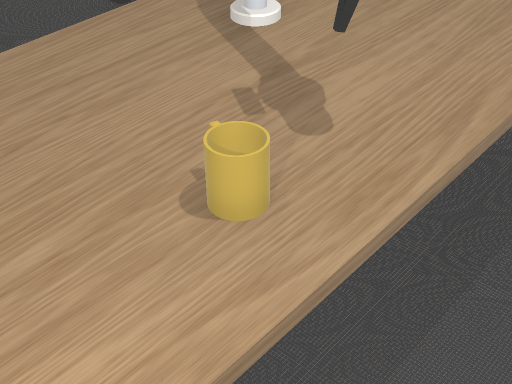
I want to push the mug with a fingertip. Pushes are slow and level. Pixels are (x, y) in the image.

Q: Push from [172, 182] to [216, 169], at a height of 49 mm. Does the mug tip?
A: No.
